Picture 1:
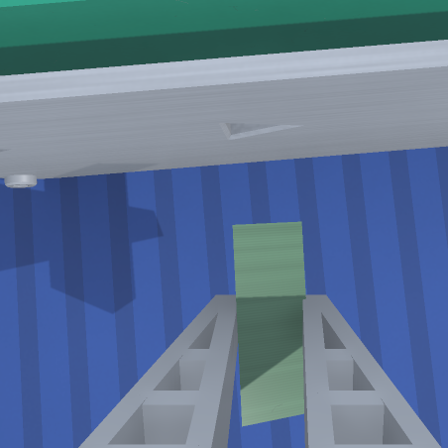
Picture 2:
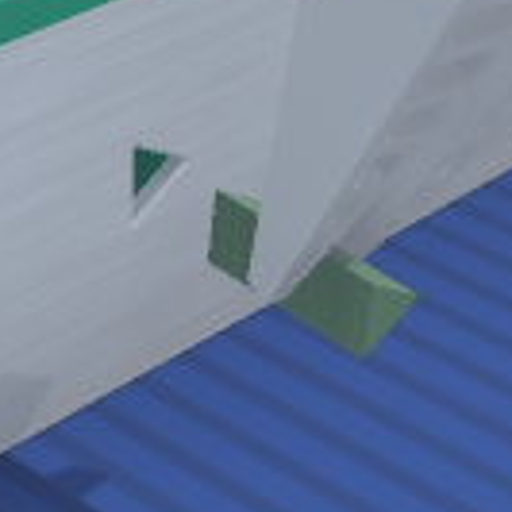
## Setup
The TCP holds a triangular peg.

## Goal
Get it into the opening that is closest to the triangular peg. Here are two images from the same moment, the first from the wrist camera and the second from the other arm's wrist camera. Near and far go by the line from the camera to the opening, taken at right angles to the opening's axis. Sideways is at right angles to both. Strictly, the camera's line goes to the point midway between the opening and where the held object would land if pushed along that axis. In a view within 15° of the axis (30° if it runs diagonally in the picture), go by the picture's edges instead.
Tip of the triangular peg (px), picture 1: [257, 224]
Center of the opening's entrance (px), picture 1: [250, 129]
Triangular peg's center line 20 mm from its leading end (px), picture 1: [263, 344]
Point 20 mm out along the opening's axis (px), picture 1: [259, 246]
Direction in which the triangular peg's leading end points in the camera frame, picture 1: [-0.05, -0.99, 0.09]
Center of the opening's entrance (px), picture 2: [153, 177]
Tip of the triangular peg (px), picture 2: [228, 217]
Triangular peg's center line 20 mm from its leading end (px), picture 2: [325, 277]
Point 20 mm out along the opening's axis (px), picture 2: [247, 226]
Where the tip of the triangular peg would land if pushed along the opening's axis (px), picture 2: [153, 178]
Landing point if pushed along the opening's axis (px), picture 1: [250, 130]
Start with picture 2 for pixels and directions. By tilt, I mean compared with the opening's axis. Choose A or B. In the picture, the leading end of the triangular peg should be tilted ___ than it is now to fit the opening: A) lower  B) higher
A
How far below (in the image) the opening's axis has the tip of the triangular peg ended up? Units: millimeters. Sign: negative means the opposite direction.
0.1
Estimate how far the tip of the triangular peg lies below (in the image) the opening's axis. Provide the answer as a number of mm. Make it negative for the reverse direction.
0.1
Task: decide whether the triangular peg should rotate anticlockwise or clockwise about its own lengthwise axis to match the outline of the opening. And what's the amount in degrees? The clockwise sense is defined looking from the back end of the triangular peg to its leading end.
Anticlockwise, 1°
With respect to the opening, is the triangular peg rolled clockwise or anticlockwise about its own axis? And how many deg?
Clockwise, 1°
